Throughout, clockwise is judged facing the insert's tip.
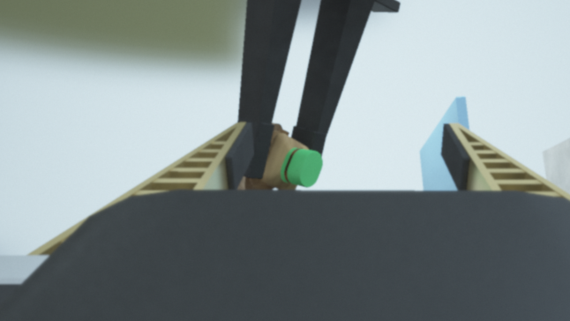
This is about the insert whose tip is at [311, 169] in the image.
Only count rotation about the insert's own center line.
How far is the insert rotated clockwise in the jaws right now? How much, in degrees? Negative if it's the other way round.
17.4
